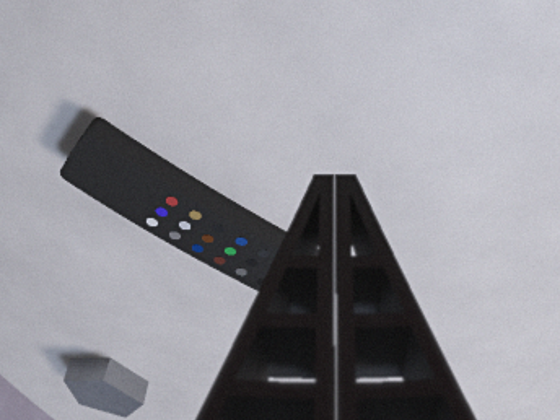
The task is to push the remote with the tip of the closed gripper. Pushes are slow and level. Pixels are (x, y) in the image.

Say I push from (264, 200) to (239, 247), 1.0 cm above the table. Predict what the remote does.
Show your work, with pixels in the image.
In the image, it goes mostly down.
The center of mass is at (193, 218).
The push's line passes right of the center of mass.
Pushing down, right of the center of mass, turns it clockwise.
Answer: It slides, and turns clockwise by about 20° (seen from above).
